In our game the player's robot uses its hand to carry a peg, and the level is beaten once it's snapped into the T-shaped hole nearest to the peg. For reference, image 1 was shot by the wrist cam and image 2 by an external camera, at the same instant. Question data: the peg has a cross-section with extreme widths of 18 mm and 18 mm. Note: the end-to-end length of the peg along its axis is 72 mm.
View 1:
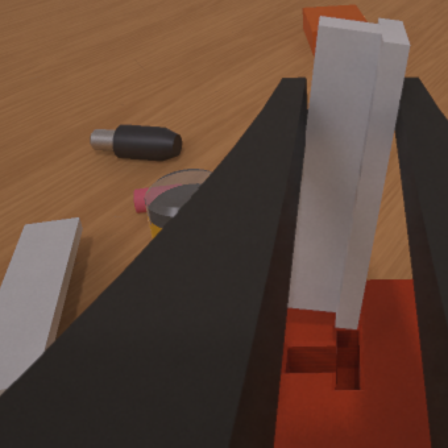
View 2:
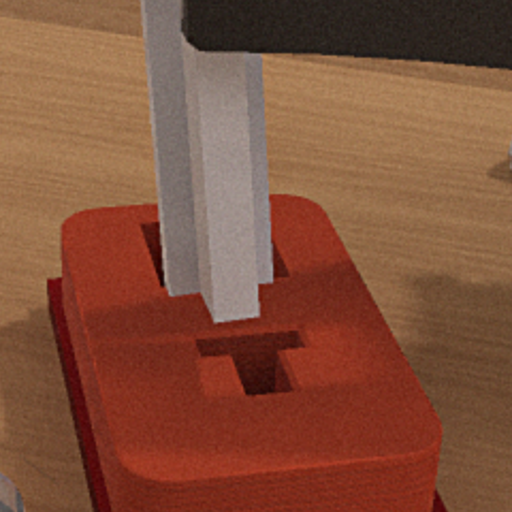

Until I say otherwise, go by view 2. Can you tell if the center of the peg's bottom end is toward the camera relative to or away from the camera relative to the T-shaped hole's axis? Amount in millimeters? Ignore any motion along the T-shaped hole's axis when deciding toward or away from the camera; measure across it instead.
toward, 1.7 mm
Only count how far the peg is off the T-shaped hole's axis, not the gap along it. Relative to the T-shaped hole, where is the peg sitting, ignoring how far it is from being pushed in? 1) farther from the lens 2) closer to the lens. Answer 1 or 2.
2
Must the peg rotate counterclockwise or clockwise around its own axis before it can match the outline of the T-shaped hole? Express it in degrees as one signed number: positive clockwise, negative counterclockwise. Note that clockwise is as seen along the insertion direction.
-1
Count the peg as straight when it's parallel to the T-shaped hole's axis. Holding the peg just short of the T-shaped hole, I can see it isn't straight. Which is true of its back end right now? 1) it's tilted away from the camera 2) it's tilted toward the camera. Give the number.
1
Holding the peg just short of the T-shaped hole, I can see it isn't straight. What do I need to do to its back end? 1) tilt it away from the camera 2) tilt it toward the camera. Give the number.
2
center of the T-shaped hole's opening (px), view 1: [323, 356]
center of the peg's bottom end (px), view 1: [321, 300]
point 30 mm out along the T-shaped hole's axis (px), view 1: [319, 267]
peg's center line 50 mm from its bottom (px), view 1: [348, 123]
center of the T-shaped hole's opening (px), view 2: [258, 359]
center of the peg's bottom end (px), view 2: [226, 297]
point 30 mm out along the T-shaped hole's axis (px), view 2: [266, 206]
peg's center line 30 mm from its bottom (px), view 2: [214, 126]
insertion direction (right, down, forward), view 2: [-0.02, 0.82, 0.57]
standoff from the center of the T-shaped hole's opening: 13.3 mm
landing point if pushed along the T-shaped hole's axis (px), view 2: [223, 363]
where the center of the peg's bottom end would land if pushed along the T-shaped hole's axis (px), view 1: [323, 337]
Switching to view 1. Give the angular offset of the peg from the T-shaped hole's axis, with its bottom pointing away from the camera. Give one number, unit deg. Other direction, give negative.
-3
